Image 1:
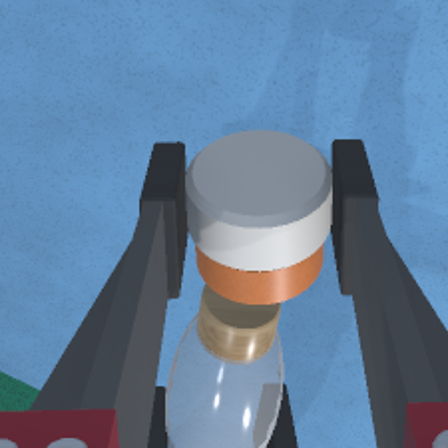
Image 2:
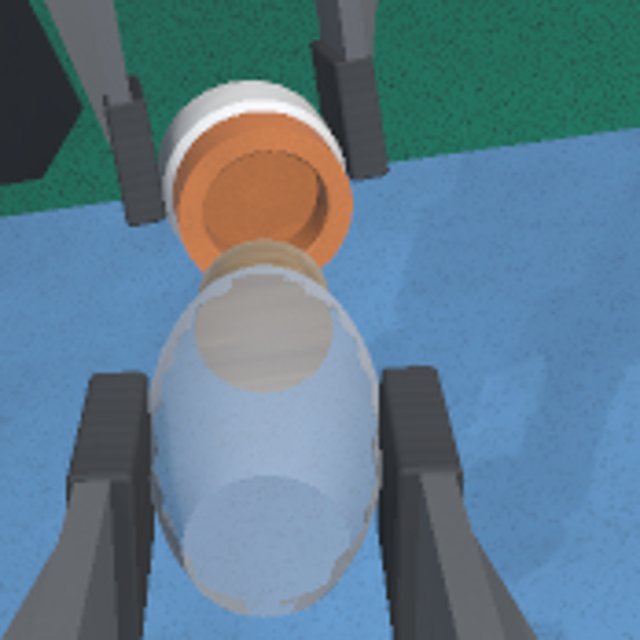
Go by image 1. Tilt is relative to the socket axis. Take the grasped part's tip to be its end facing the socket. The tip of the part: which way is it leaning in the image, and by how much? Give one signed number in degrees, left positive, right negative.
-9°
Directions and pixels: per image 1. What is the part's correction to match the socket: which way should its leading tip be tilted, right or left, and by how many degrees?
Left, 9 degrees
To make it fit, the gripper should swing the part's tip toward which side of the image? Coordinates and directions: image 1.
Left
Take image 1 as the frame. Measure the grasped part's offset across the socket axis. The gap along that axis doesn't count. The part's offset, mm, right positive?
-4.6 mm
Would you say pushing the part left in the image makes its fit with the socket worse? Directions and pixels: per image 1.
Yes
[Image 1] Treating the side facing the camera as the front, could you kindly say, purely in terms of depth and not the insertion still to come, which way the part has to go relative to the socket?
Toward the front
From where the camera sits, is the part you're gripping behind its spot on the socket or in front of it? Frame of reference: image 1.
Behind
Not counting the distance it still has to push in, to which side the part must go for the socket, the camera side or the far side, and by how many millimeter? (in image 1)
To the camera side, 5.6 mm.
